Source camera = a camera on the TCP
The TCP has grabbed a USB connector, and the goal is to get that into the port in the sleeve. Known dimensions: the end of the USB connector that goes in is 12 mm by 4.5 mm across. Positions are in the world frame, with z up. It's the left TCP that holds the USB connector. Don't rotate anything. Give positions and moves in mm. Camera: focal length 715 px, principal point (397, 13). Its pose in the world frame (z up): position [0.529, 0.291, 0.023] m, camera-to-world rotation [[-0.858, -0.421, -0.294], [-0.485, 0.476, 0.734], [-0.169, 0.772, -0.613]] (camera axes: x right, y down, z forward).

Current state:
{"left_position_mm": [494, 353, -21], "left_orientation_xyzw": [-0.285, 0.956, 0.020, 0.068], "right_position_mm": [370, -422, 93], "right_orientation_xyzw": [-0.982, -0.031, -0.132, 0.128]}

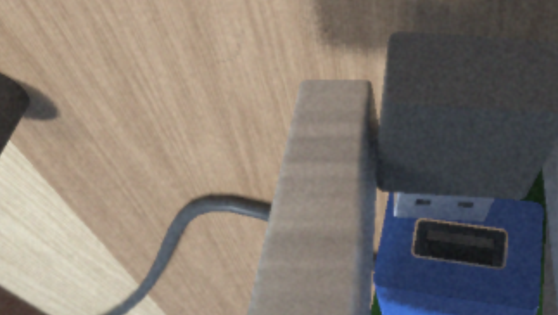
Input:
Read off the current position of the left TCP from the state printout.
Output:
[494, 353, -21]
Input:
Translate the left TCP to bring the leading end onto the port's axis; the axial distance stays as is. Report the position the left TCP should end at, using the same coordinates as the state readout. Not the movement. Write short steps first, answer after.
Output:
Now at [494, 353, -21]
Move by [-2, -2, 1]
x: 494 - 2 = 492
y: 353 - 2 = 351
z: -21 + 1 = -20
Answer: [492, 351, -20]
